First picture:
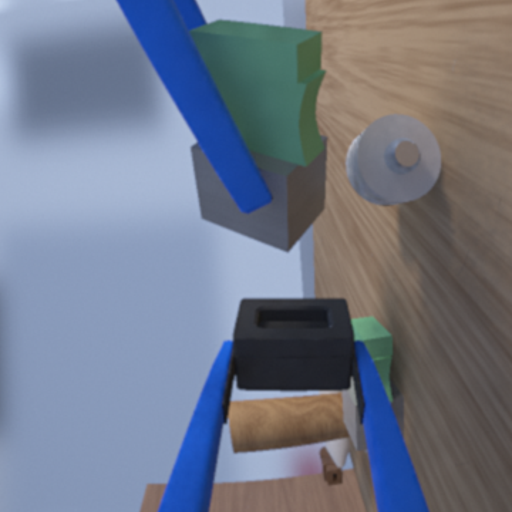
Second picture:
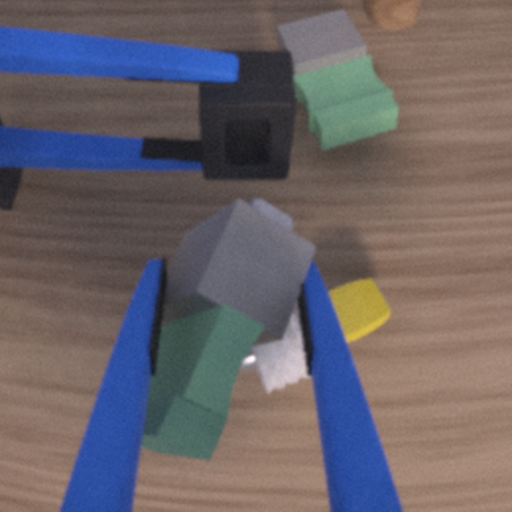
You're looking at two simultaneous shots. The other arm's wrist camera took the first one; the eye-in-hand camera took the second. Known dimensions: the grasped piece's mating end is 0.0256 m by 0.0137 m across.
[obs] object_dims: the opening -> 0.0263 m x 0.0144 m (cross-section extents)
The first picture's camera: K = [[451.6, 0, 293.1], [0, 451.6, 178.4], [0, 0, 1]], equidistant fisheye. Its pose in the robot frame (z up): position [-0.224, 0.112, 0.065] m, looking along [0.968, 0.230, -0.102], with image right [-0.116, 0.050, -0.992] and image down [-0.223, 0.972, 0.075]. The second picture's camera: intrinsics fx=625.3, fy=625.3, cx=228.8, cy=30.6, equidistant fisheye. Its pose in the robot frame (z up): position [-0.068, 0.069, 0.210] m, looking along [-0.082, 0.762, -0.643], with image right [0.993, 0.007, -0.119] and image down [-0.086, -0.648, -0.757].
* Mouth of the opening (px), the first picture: [293, 316]
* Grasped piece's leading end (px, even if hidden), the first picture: [264, 228]
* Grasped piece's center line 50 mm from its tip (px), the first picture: [256, 90]
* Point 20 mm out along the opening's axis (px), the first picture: [293, 267]
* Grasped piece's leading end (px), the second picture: [254, 221]
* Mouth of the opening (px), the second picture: [246, 146]
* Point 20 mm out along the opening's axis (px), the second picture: [247, 198]
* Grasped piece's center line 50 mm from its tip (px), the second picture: [183, 382]
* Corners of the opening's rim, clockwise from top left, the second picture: [224, 120], [270, 120], [266, 168], [224, 168]
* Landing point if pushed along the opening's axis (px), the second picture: [251, 127]
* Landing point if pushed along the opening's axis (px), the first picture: [266, 314]

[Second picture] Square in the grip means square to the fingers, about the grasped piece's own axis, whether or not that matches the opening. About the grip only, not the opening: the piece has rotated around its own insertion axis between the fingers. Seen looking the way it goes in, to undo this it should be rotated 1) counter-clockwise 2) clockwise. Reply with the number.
1

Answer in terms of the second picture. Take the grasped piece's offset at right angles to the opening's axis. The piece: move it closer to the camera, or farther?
Farther

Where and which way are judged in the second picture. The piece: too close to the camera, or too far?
Too close

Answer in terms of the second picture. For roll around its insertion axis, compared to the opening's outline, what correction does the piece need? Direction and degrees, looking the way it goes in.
Counterclockwise 30°

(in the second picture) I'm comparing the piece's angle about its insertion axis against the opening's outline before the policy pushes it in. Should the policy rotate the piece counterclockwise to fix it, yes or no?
Yes.

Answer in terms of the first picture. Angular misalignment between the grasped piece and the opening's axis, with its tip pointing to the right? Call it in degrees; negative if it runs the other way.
1

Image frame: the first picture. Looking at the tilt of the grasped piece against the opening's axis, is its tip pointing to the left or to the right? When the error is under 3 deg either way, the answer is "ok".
ok

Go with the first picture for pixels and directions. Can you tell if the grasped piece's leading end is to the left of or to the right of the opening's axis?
Left
